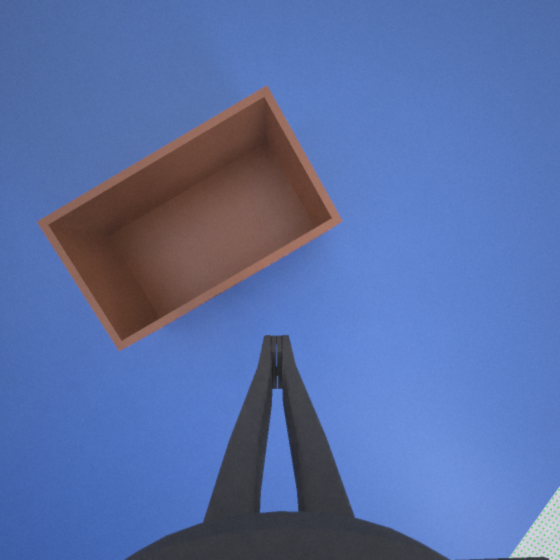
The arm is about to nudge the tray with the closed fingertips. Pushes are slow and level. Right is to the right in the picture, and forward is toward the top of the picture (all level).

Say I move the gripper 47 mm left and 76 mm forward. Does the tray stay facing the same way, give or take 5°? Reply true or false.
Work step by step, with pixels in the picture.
The push goes from [276, 353] to [191, 216].
In the picture, it goes mostly up.
The center of mass is at [207, 229]. Projected to the push's height, it's at [199, 225].
The push's line passes through the center of mass.
Pushing up, through the center of mass, slides it with almost no turn.
Answer: true
